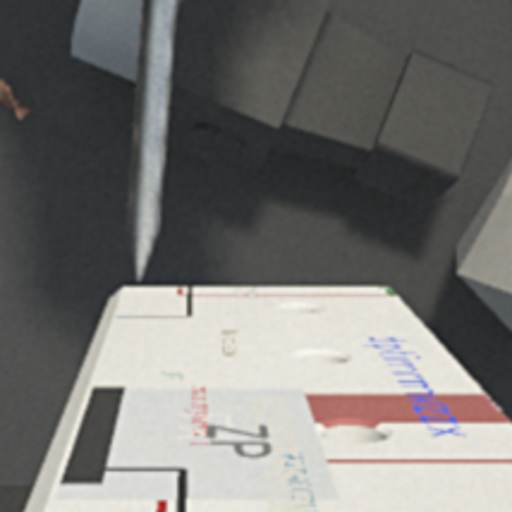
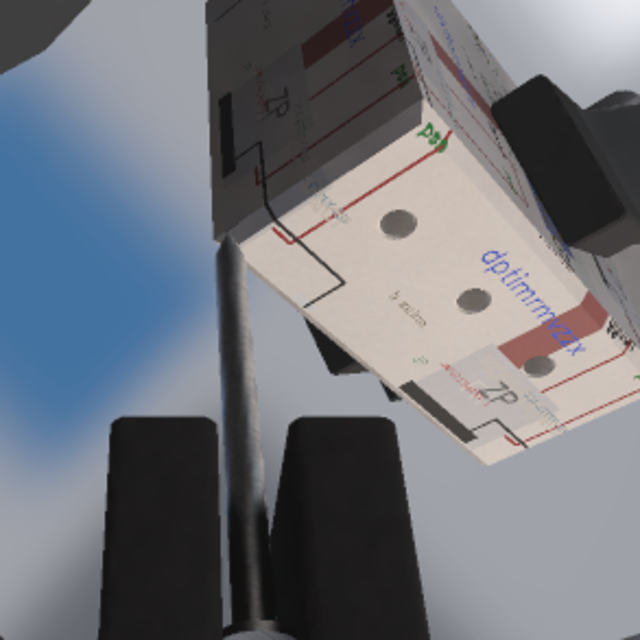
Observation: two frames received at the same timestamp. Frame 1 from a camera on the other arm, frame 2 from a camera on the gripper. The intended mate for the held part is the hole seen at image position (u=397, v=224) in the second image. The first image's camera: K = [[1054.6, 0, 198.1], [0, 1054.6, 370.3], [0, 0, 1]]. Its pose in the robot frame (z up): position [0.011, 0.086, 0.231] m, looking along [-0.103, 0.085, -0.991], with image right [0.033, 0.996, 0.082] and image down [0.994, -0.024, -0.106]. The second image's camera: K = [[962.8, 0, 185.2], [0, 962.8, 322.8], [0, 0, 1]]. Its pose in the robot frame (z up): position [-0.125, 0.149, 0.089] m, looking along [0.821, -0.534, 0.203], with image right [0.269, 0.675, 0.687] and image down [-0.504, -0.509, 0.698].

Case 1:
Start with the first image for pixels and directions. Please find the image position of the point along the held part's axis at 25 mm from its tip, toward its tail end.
[155, 57]

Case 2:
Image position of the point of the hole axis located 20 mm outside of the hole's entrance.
[305, 107]

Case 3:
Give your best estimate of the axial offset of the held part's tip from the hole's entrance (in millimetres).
0.2 mm

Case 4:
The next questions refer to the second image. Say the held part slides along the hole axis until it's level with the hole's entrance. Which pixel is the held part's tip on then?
[227, 232]

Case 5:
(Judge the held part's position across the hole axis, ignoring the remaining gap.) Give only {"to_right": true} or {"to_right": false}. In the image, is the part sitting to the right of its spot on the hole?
{"to_right": false}

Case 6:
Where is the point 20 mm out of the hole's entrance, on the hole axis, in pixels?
[423, 335]

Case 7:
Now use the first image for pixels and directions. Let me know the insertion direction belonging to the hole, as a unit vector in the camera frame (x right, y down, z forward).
[0.00, 0.96, 0.27]

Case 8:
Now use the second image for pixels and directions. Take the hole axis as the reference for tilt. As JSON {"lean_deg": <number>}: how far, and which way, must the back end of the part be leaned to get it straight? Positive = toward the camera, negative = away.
{"lean_deg": -7}

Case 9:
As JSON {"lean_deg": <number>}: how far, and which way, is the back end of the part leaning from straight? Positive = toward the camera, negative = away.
{"lean_deg": 7}

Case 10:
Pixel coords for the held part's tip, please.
[228, 233]

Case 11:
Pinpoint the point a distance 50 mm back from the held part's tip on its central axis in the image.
[248, 536]

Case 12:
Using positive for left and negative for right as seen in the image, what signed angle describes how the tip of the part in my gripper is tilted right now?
2°

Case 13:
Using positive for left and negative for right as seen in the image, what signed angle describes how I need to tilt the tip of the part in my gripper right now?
-2°

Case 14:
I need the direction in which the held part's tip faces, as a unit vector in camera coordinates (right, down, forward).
[0.00, -0.63, 0.77]

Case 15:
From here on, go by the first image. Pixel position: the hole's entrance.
[299, 308]

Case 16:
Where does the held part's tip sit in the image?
[138, 280]

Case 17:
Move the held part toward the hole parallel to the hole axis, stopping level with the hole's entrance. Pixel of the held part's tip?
[138, 282]

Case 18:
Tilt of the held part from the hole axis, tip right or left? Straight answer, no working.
Left
